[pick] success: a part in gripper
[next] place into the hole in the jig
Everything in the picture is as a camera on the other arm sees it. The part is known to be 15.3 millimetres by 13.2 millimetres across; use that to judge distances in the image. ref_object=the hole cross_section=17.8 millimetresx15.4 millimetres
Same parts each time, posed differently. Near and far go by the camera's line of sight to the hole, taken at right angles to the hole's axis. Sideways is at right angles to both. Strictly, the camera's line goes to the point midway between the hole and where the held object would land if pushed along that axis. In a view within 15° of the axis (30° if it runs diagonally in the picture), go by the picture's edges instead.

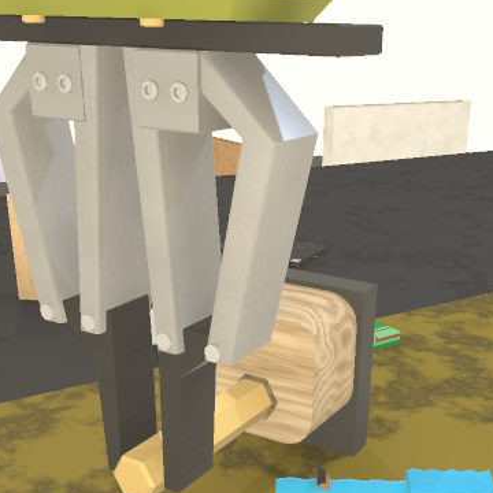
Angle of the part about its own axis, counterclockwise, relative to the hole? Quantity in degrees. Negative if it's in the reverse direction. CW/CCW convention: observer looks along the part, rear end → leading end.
0
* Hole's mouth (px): [254, 397]
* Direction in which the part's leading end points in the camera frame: [0.49, -0.35, 0.79]
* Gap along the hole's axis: 0 mm

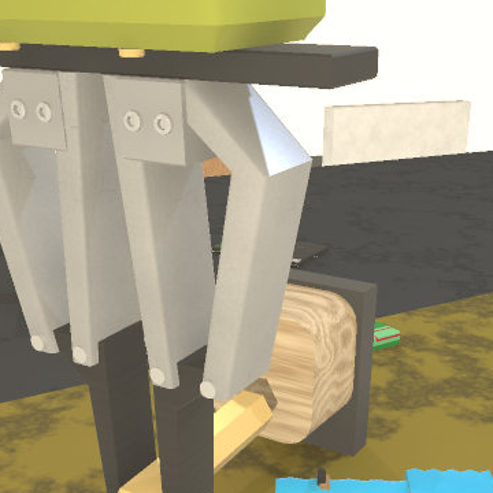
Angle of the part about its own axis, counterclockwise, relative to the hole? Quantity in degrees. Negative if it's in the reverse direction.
0
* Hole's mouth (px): [254, 397]
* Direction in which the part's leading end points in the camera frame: [0.49, -0.42, 0.76]
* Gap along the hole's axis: 7 mm

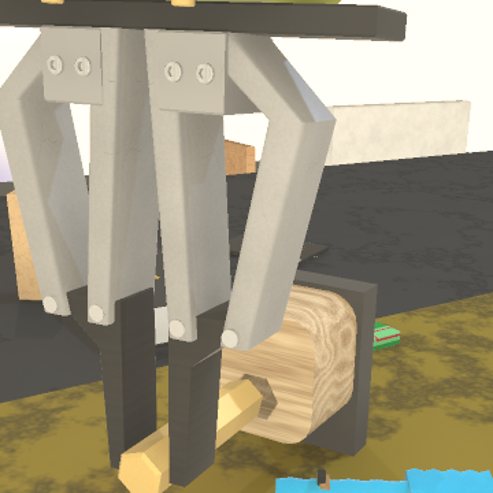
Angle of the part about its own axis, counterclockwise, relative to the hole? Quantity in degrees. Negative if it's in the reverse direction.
19
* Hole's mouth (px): [254, 397]
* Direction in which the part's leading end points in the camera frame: [0.41, -0.32, 0.85]
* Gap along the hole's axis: 3 mm

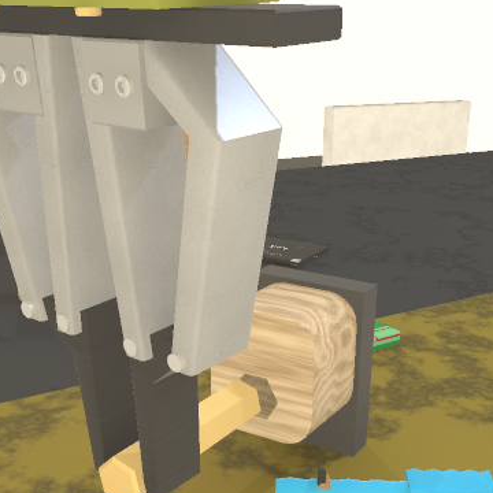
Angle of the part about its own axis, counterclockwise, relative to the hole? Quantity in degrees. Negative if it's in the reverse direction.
-17
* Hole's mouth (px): [254, 397]
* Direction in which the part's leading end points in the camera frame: [0.48, -0.34, 0.81]
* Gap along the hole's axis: 7 mm

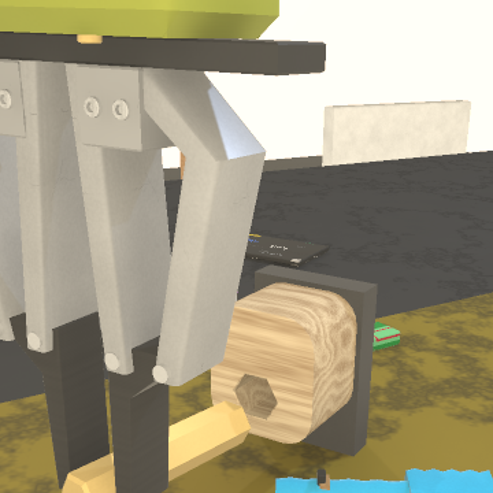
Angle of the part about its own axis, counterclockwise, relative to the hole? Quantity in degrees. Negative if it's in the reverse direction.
1
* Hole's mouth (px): [254, 397]
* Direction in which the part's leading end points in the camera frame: [0.63, -0.31, 0.71]
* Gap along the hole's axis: 13 mm

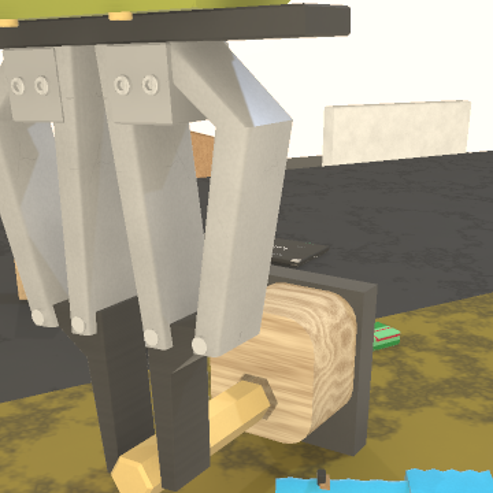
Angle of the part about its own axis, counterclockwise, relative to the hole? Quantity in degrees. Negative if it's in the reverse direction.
0
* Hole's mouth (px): [254, 397]
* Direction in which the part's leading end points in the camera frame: [0.49, -0.35, 0.80]
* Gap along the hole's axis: 1 mm

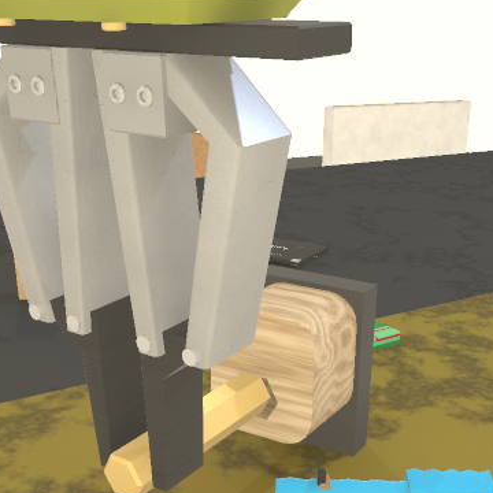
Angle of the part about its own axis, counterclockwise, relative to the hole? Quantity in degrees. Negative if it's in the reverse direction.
0
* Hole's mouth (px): [254, 397]
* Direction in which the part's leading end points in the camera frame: [0.55, -0.38, 0.75]
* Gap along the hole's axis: 1 mm

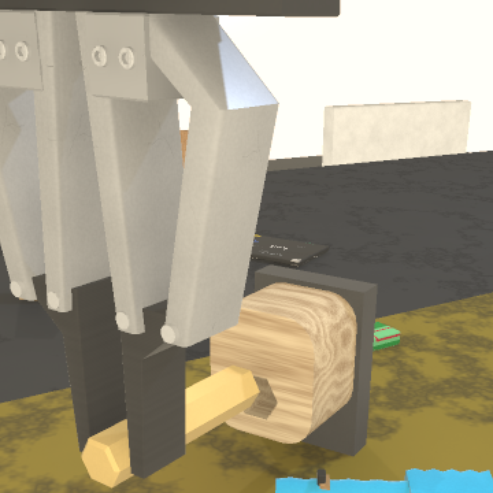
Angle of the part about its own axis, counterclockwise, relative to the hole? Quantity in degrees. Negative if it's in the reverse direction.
0
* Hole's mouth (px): [254, 397]
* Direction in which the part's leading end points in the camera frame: [0.57, -0.34, 0.75]
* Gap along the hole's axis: 7 mm
